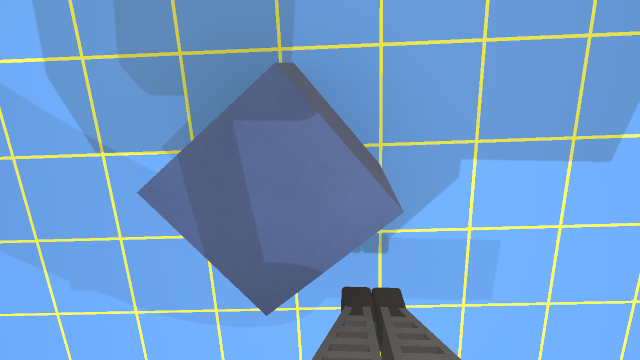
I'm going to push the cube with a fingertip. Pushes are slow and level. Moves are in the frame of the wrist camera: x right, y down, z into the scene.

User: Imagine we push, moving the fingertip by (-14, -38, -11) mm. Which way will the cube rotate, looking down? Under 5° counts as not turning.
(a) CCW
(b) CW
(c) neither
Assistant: a

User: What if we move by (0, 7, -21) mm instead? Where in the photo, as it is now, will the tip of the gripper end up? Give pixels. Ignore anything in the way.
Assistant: (379, 344)

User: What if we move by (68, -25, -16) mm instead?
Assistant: (597, 236)

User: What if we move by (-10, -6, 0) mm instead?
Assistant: (341, 283)
